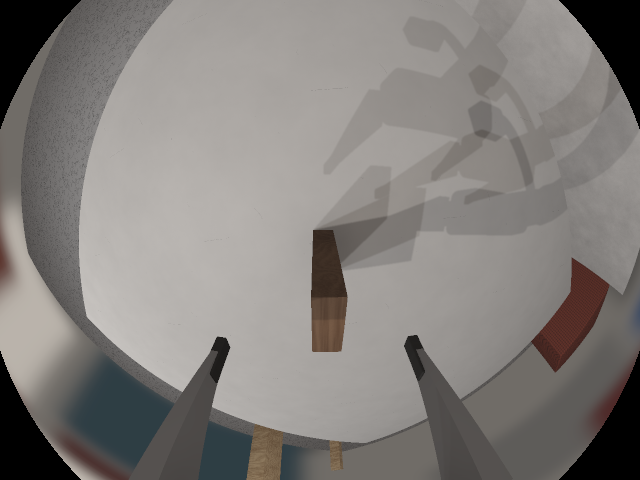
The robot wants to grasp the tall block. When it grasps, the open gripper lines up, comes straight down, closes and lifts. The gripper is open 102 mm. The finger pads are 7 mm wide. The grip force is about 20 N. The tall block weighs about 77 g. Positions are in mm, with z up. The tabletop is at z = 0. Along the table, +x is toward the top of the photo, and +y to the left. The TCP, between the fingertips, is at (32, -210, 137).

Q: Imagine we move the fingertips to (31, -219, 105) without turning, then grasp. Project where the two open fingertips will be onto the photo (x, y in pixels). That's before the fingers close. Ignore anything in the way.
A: (254, 310) and (400, 307)

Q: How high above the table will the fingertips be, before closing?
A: 105 mm

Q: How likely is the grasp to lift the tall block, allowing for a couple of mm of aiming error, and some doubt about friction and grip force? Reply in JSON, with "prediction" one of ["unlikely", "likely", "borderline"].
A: {"prediction": "likely"}
